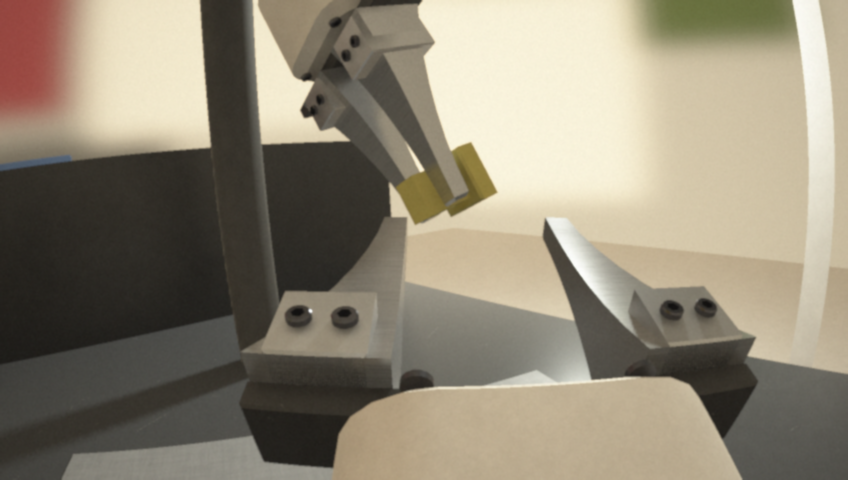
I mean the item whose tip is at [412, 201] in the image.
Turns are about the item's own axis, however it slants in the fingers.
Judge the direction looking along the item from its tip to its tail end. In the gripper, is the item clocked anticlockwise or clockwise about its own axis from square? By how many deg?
3° clockwise
